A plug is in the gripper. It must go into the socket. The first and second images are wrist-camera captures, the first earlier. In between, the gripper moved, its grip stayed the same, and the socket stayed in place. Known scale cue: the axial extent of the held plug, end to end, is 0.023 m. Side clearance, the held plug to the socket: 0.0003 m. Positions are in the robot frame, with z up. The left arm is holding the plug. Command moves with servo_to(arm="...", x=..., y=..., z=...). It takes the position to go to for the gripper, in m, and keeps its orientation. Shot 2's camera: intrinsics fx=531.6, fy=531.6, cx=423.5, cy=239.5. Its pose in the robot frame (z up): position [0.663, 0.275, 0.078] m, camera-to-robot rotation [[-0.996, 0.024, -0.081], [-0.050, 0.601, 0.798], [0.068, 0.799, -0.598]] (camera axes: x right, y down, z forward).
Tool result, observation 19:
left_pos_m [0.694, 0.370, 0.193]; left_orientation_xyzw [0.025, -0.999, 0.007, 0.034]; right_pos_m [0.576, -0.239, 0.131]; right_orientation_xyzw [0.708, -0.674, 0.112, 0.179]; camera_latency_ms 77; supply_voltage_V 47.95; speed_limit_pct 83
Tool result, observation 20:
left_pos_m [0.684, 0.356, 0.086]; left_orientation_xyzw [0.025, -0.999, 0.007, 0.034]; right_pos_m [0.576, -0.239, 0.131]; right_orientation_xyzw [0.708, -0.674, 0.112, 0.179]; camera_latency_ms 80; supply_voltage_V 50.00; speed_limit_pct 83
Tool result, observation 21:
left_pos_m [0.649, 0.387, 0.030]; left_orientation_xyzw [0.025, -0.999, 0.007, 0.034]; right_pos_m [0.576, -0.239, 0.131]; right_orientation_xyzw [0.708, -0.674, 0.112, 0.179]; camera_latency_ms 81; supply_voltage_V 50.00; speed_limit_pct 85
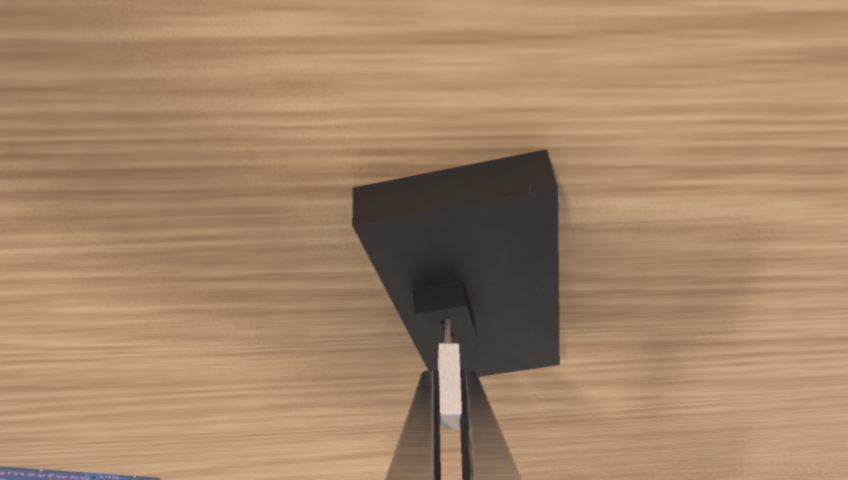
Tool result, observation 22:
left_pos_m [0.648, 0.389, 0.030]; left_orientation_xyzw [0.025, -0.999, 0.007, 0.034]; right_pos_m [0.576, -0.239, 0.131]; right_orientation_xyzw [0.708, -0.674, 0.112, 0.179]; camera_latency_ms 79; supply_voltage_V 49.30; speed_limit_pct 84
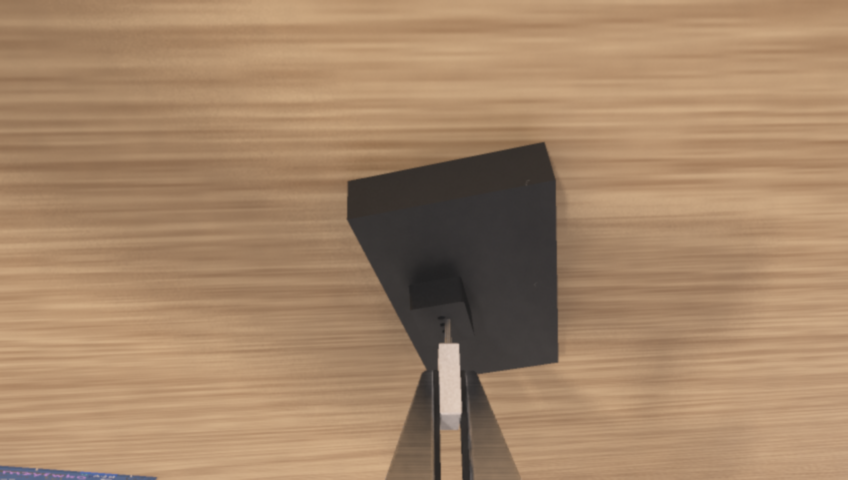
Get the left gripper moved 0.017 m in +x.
servo_to(arm="left", x=0.665, y=0.389, z=0.030)

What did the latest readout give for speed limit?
84%

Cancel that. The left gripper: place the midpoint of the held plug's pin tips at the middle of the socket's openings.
servo_to(arm="left", x=0.649, y=0.388, z=0.030)
